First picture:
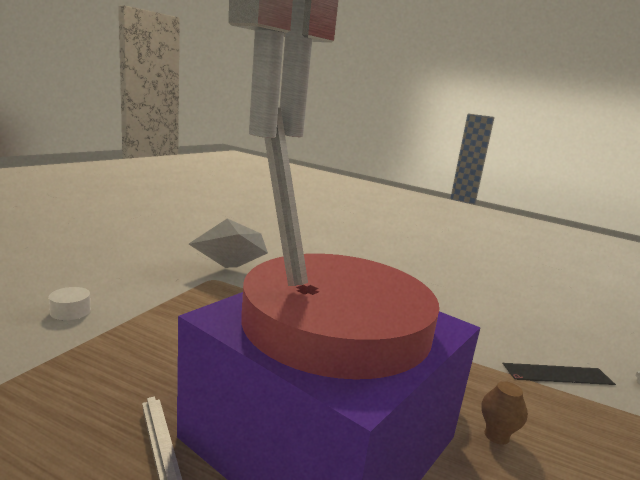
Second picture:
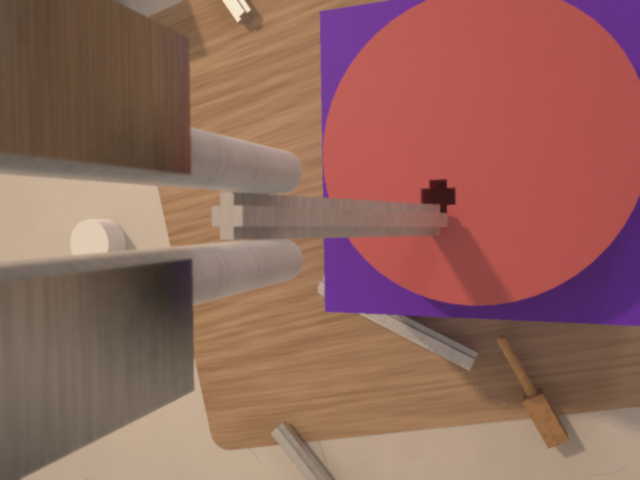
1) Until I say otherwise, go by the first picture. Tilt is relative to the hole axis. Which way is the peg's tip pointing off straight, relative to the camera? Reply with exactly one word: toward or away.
toward

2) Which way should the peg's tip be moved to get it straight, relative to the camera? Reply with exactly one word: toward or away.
away

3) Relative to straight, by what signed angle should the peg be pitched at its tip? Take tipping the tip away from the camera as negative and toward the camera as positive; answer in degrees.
-14°

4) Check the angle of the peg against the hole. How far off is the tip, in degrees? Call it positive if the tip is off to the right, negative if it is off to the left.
+15°

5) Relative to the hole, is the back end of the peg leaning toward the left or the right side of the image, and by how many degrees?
Toward the left side, 15 degrees

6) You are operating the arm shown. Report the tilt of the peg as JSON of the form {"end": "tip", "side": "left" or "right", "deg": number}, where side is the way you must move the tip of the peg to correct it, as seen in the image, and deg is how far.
{"end": "tip", "side": "left", "deg": 15}

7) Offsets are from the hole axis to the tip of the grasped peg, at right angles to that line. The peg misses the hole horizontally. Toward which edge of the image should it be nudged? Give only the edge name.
right

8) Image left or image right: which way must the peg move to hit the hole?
Image right

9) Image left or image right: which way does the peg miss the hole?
Image left

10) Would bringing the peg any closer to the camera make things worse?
Yes

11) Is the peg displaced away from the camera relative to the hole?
No
